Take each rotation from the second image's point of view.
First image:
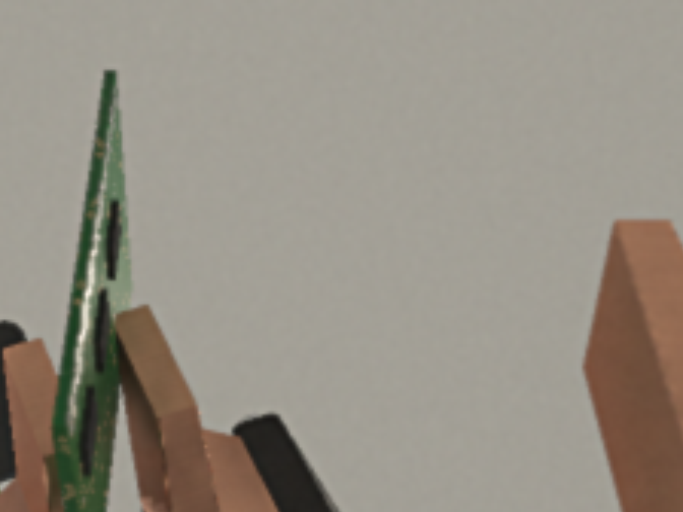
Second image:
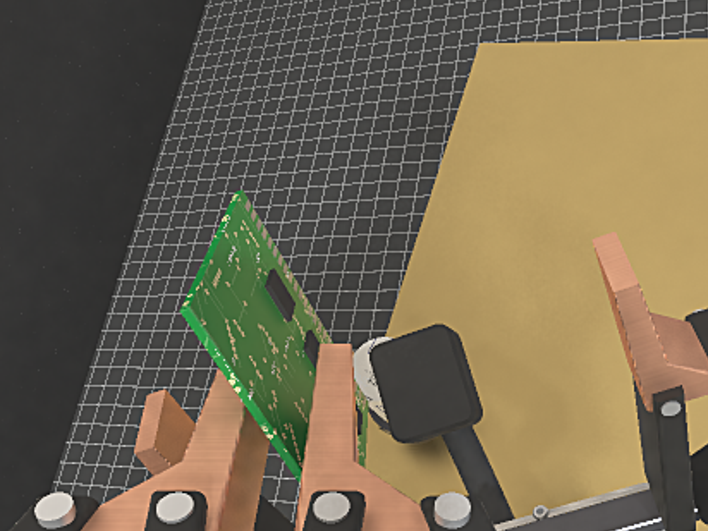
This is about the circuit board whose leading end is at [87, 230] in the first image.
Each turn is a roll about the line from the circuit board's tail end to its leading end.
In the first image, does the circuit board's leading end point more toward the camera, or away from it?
toward
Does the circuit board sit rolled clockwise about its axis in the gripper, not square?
no
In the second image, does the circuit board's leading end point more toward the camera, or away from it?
away
